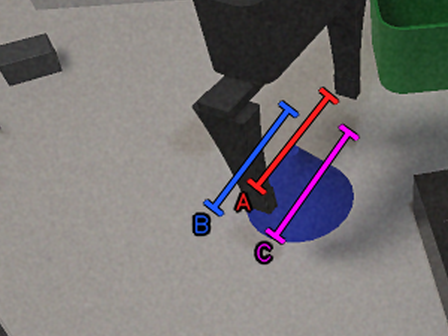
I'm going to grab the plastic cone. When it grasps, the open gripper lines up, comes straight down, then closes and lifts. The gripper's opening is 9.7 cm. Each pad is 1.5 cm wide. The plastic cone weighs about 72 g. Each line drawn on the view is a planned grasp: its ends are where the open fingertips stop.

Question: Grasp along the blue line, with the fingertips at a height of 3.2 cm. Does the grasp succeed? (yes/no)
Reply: no
